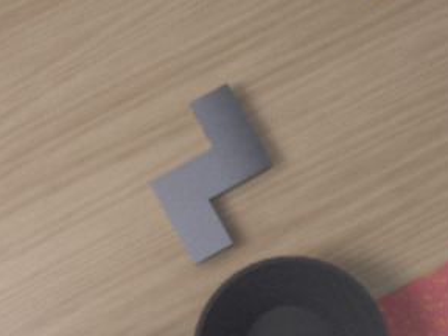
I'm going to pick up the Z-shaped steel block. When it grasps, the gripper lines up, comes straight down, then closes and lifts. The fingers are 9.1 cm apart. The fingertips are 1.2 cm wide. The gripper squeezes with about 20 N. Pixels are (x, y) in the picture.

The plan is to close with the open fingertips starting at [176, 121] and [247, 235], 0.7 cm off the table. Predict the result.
It's held firmly, and lifts cleanly.
